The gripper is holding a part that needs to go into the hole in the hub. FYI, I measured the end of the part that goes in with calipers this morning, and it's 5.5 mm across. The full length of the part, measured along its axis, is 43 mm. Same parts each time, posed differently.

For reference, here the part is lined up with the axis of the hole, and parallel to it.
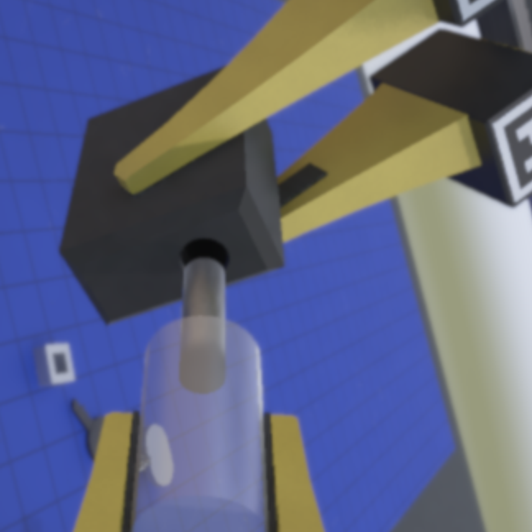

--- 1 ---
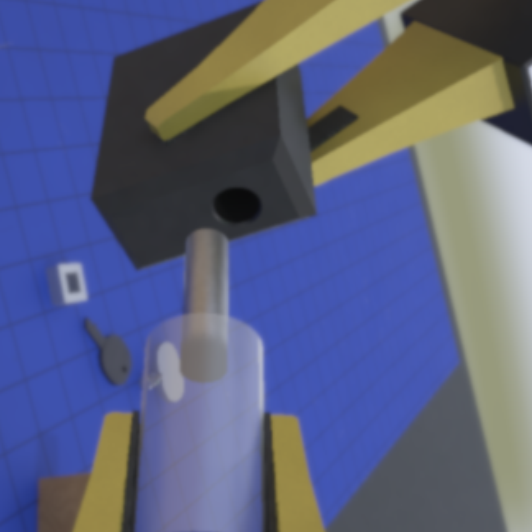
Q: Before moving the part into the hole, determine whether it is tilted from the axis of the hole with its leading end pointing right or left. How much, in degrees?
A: 0°
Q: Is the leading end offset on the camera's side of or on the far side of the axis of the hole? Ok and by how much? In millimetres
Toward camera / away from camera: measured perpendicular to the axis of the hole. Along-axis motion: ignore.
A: Camera's side, 0.8 mm
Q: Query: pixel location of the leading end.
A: (207, 242)
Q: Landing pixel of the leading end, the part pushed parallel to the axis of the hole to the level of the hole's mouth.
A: (207, 202)
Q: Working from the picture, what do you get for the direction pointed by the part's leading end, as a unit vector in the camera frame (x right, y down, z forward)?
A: [0.02, -0.76, 0.65]

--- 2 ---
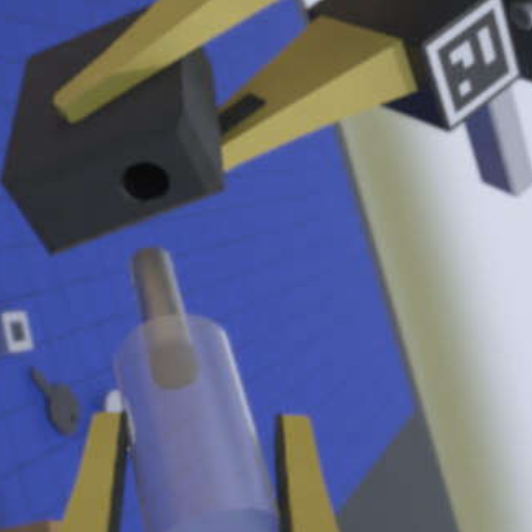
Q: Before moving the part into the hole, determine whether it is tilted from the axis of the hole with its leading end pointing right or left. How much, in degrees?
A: Left, 9°
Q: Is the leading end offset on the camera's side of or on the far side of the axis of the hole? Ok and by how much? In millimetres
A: Far side, 4.5 mm
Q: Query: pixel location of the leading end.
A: (149, 261)
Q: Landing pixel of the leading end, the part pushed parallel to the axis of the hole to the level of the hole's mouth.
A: (149, 210)
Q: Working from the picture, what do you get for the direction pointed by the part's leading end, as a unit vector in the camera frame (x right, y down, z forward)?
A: [-0.21, -0.66, 0.72]

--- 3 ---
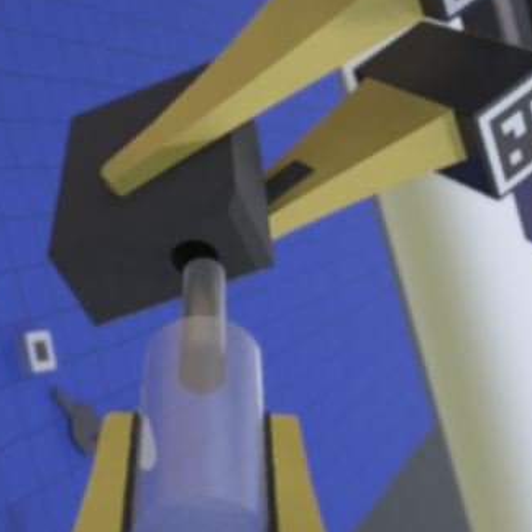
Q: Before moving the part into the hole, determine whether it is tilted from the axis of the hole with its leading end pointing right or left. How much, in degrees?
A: Right, 2°
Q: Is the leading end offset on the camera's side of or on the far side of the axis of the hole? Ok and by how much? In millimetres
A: 0.0 mm
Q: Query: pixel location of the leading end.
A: (204, 273)
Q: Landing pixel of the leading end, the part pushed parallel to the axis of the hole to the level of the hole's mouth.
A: (203, 259)
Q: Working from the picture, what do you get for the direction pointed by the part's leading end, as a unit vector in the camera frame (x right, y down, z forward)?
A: [0.00, -0.60, 0.80]

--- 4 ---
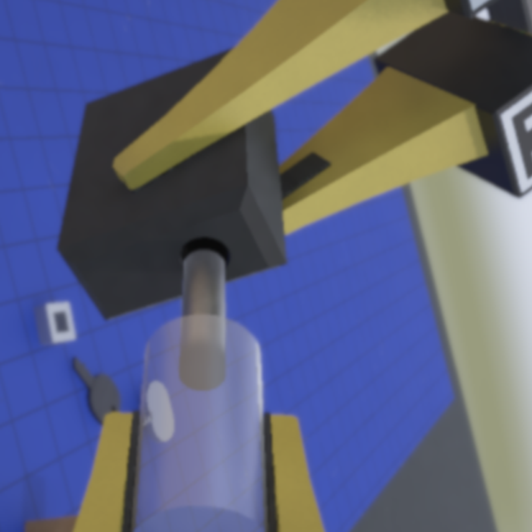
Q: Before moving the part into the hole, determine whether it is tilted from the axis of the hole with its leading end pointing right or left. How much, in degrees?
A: 0°
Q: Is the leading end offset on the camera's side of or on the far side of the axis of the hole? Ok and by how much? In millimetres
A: 0.0 mm
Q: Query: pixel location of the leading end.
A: (204, 265)
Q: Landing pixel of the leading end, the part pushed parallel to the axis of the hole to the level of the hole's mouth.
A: (204, 256)
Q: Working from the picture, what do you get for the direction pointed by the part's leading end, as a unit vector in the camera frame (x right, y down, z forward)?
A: [0.00, -0.64, 0.76]

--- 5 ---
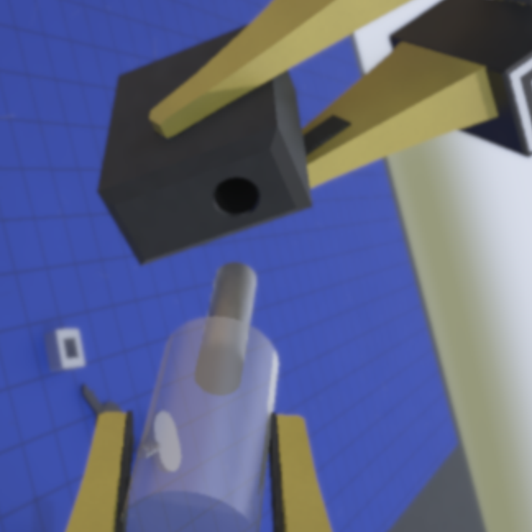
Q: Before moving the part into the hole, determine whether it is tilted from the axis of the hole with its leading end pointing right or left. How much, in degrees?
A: Right, 7°
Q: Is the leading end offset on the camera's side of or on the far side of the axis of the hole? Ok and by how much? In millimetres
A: Far side, 3.6 mm
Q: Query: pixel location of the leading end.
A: (236, 277)
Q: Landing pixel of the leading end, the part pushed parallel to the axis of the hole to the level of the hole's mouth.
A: (234, 218)
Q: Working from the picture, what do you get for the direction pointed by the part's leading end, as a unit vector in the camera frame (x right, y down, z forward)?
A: [0.13, -0.58, 0.80]

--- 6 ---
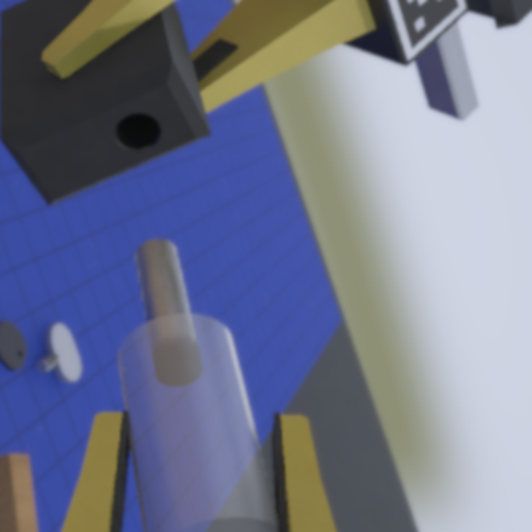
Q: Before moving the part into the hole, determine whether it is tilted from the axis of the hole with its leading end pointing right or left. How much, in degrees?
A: Left, 1°
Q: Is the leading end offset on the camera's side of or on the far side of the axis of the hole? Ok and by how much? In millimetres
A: Far side, 2.1 mm
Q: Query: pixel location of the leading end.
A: (155, 253)
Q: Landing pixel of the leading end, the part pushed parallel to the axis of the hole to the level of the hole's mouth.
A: (137, 144)
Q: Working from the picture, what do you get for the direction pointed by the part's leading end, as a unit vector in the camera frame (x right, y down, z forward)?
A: [-0.18, -0.71, 0.68]

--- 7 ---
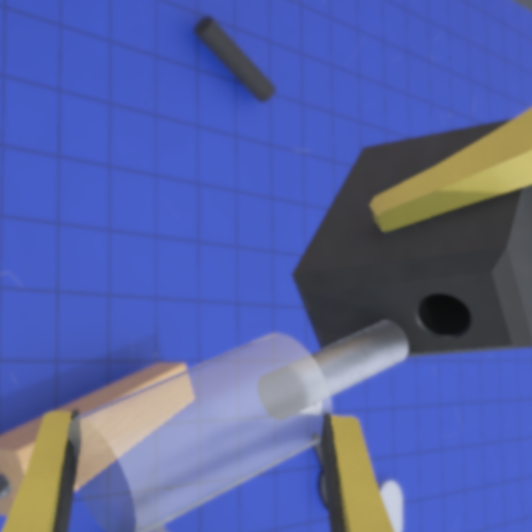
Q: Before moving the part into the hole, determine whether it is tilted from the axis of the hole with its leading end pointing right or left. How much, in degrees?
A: Right, 32°
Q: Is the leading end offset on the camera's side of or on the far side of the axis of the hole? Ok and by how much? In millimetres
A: Far side, 4.9 mm
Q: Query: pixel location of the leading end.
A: (392, 340)
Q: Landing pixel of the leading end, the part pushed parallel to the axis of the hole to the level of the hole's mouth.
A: (395, 333)
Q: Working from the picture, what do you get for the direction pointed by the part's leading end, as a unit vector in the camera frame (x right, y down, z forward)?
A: [0.80, -0.29, 0.53]
